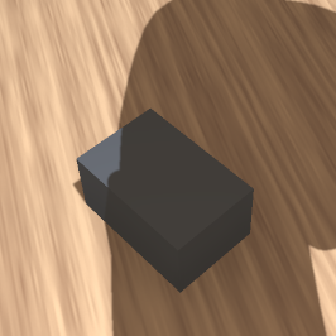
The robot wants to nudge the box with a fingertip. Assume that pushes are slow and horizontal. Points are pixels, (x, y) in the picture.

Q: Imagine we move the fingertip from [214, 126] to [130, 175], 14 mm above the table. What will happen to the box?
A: It slides, and turns counterclockwise by about 35° (seen from above).
